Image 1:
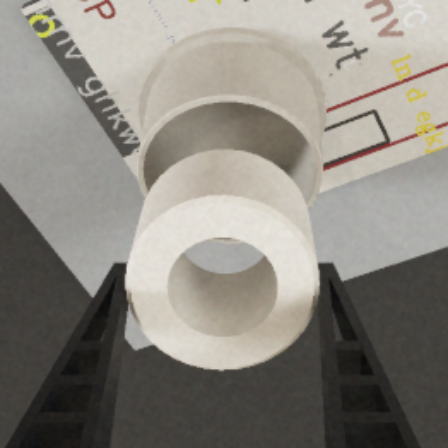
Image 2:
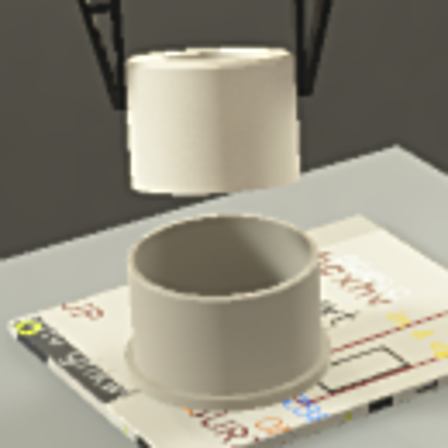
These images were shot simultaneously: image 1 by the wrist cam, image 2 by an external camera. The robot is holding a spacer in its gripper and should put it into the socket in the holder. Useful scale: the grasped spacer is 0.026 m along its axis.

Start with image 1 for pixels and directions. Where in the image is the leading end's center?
(225, 229)
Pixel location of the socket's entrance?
(230, 174)
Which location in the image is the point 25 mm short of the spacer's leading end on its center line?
(222, 285)
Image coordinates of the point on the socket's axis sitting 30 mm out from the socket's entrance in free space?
(225, 268)
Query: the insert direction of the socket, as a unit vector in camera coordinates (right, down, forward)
[0.00, -0.60, 0.80]
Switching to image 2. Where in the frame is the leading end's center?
(216, 181)
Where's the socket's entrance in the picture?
(223, 254)
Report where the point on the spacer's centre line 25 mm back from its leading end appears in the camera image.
(209, 60)
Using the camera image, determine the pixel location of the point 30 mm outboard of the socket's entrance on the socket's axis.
(215, 124)
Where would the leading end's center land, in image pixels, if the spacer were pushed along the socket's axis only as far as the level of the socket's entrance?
(220, 256)
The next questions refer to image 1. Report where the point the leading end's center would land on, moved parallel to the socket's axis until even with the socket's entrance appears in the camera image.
(227, 178)
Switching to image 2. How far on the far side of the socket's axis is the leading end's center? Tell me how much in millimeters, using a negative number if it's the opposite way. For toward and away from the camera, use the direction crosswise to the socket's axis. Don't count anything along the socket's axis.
-1
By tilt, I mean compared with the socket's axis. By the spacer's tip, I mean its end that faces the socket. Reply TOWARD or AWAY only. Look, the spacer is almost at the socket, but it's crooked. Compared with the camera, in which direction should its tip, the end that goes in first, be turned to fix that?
AWAY
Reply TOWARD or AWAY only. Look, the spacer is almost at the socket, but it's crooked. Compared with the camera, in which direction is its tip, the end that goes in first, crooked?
TOWARD
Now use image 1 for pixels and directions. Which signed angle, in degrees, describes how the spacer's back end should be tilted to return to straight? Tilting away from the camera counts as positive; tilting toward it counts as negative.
+17°
